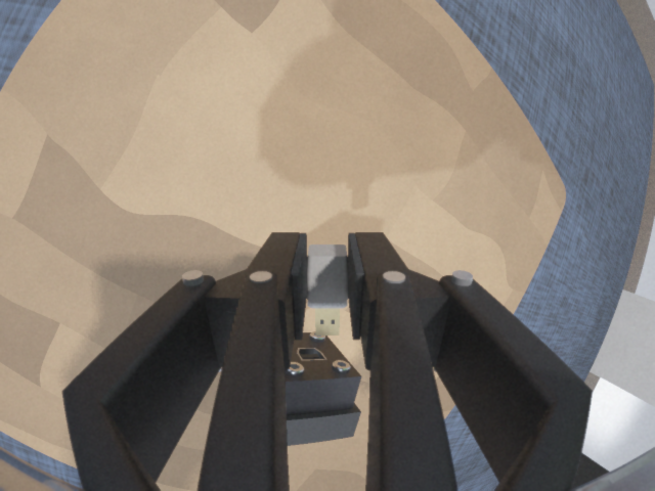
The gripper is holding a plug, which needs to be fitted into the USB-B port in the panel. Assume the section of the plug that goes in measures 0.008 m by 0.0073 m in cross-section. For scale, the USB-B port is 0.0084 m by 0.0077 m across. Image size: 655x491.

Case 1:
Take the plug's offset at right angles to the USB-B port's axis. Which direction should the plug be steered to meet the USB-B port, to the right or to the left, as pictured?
It should be steered to the left.
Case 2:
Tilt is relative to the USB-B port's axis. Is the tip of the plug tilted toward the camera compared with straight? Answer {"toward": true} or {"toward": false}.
{"toward": false}
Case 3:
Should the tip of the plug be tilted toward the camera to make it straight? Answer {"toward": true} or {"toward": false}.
{"toward": true}
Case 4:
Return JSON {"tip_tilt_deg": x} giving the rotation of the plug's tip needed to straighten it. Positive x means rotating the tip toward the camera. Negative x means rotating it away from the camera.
{"tip_tilt_deg": 12}
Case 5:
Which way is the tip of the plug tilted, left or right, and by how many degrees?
Right, 10 degrees
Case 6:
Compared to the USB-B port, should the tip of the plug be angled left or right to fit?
Left.
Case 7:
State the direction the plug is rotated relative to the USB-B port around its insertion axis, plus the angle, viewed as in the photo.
clockwise, 22°
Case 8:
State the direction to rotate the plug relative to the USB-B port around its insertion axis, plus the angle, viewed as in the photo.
counterclockwise, 22°
